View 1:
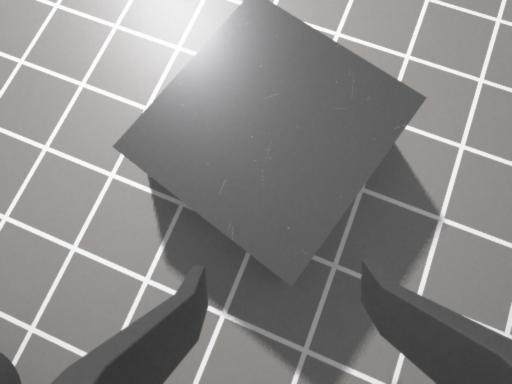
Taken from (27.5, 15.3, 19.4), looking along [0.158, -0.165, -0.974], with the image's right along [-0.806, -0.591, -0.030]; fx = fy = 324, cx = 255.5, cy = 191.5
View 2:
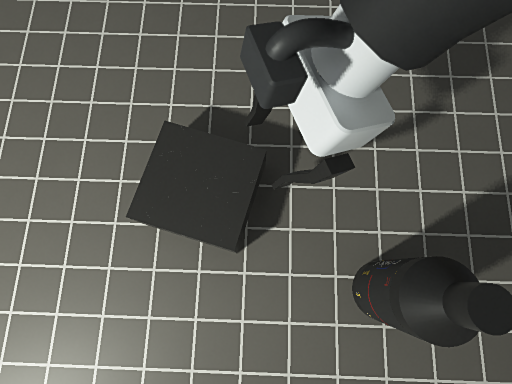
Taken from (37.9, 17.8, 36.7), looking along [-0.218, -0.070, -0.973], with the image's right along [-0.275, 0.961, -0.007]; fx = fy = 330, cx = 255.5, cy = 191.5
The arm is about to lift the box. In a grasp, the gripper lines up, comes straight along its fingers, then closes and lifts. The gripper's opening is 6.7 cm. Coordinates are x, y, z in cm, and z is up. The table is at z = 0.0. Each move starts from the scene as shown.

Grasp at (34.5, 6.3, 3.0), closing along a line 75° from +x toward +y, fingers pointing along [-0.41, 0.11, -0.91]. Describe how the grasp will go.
A finger hits the box on the way in.

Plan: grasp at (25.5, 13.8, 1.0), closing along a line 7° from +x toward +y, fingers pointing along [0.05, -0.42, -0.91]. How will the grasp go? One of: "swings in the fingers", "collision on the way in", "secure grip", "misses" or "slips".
collision on the way in
